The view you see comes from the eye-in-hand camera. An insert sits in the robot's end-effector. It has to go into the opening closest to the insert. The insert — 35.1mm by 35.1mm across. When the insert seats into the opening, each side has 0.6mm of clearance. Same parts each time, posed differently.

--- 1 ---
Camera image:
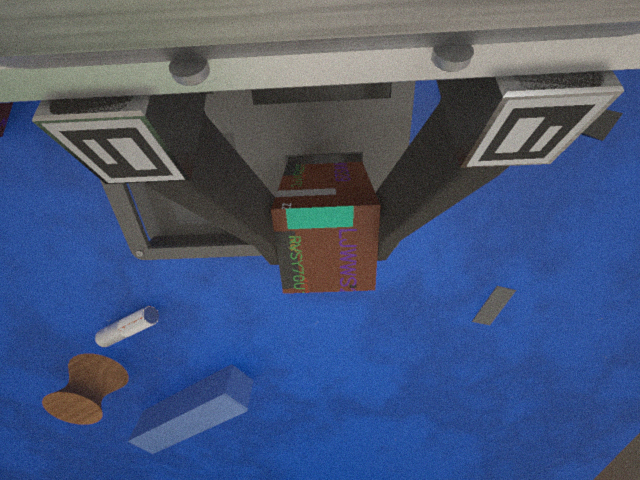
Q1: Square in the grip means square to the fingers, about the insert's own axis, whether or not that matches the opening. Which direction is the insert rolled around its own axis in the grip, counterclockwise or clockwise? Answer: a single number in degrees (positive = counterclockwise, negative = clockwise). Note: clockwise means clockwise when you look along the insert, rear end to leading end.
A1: 0
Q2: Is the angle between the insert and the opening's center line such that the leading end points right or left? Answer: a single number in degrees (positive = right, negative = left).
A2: 0
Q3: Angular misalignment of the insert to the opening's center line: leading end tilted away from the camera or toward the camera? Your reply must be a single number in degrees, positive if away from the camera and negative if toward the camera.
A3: 0
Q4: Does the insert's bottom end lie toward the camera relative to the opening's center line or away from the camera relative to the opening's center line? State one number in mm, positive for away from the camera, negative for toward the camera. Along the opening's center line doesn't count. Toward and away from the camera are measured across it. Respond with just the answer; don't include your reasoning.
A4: 0.3
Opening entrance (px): (325, 190)
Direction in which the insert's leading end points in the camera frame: [0.00, -0.51, 0.86]

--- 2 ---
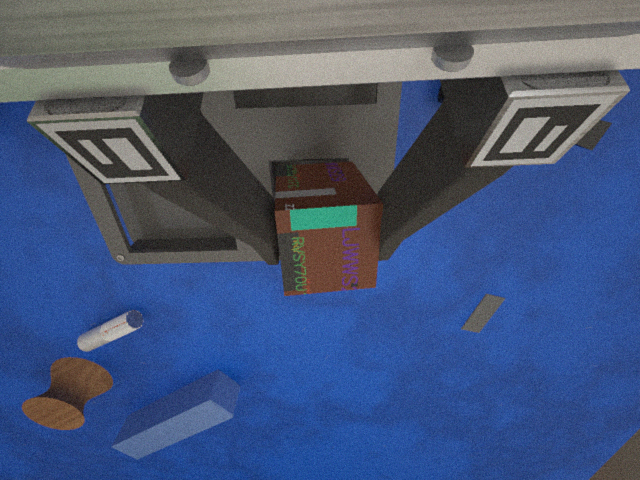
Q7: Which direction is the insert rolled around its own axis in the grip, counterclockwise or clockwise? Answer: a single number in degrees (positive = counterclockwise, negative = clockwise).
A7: -1
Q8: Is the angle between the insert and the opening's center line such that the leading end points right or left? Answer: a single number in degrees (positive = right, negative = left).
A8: -6
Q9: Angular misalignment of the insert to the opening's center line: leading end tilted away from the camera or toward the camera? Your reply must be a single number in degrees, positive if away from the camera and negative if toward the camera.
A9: 0
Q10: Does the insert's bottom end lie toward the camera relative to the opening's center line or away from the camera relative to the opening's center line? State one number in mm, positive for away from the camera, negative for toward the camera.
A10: -1.3
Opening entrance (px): (310, 196)
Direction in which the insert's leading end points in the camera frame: [-0.11, -0.50, 0.86]

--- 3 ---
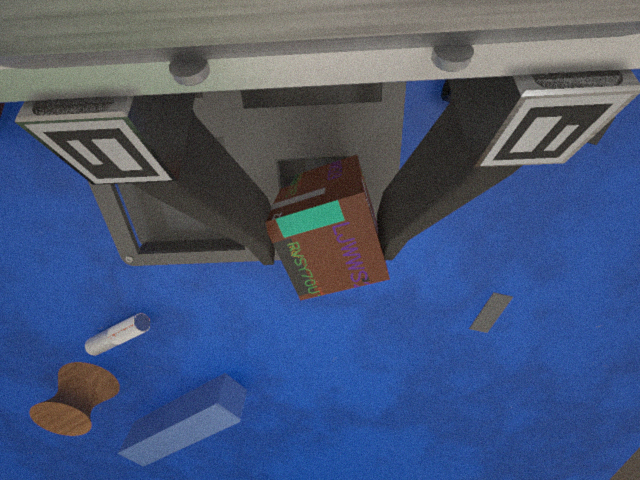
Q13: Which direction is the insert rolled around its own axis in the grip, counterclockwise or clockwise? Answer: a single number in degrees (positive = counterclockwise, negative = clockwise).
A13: 17
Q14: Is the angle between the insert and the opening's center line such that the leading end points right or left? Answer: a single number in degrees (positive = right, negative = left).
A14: 4
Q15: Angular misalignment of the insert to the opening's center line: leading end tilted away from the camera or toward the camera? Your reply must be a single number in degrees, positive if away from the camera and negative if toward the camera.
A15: 0
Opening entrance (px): (317, 195)
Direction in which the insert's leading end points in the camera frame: [0.06, -0.49, 0.87]

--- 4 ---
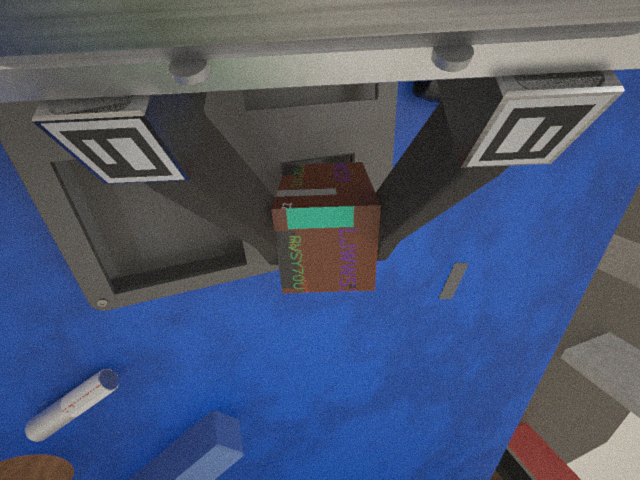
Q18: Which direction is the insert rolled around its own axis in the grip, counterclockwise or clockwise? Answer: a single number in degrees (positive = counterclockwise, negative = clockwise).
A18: -1
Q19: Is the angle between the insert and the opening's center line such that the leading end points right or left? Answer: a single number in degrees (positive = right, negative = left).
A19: 20
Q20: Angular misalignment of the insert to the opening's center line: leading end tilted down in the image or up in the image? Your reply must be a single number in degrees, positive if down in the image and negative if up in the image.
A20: -2
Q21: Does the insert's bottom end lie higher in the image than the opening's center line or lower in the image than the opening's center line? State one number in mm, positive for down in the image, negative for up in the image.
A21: -0.3
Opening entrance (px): (320, 195)
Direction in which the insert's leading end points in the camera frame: [0.00, -0.51, 0.86]

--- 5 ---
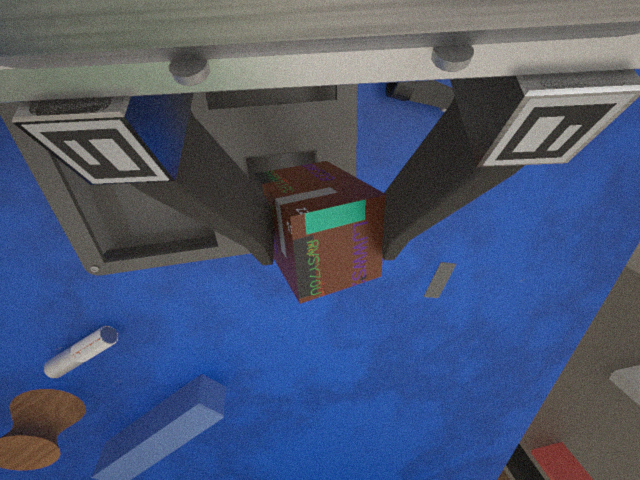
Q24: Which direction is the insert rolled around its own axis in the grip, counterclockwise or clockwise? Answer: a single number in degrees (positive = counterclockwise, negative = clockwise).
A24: 0
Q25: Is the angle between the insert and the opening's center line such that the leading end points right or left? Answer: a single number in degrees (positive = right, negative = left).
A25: -13
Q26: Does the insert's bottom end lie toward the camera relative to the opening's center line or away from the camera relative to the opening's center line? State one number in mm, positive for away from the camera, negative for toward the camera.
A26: -0.5
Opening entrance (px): (284, 188)
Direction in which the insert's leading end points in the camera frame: [-0.41, -0.45, 0.80]

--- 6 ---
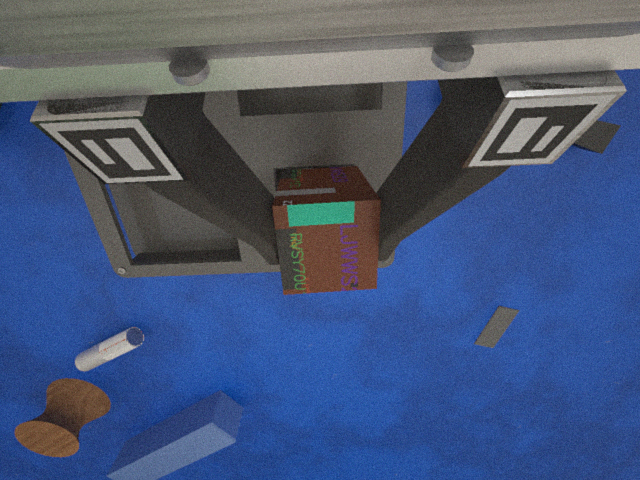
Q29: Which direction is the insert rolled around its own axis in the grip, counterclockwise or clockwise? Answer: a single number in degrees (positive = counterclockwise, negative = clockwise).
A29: 0
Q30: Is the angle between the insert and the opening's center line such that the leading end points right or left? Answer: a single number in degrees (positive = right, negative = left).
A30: -3
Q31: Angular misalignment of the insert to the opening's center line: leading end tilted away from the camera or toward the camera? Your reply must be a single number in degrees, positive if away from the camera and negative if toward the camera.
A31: 0
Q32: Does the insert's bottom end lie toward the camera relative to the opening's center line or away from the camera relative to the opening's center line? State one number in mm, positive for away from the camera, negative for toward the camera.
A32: -0.8
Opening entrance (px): (315, 204)
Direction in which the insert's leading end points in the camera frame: [-0.04, -0.44, 0.90]

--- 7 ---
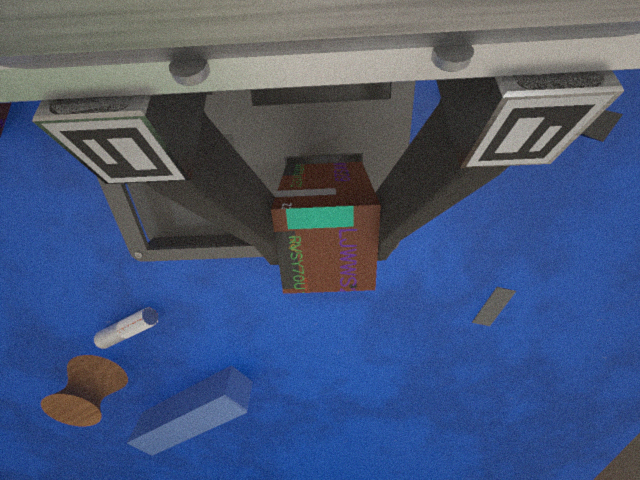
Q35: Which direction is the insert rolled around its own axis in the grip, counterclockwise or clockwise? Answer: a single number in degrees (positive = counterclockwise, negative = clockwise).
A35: 0
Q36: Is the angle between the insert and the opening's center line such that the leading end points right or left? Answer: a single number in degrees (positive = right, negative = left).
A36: 0
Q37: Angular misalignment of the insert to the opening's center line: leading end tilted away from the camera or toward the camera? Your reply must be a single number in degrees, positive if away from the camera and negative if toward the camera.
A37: 0
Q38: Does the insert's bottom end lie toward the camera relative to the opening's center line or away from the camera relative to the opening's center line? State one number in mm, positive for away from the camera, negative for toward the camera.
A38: 0.0
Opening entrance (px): (324, 191)
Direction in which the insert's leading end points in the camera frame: [0.00, -0.51, 0.86]

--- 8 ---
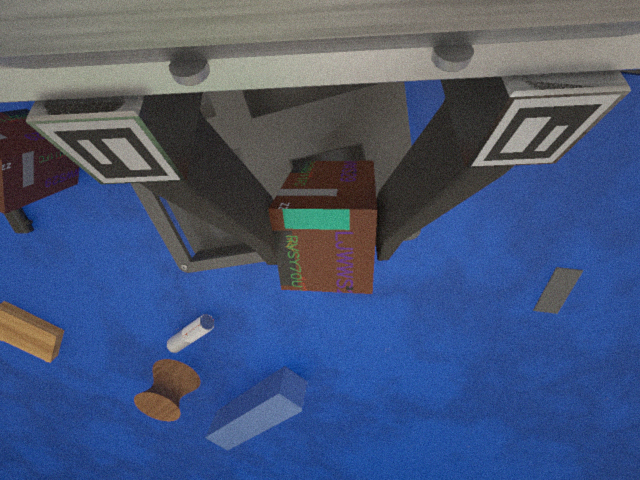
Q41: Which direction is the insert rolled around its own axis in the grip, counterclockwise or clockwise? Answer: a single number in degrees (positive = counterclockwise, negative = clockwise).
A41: 0
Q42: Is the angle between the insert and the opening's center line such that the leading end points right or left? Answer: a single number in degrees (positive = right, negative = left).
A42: -1
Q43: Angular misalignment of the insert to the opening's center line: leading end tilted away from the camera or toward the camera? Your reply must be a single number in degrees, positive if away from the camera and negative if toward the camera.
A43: -2
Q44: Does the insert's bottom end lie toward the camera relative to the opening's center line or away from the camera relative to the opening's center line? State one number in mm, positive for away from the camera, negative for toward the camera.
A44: -0.8
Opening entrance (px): (333, 187)
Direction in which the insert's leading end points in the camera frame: [0.13, -0.53, 0.84]
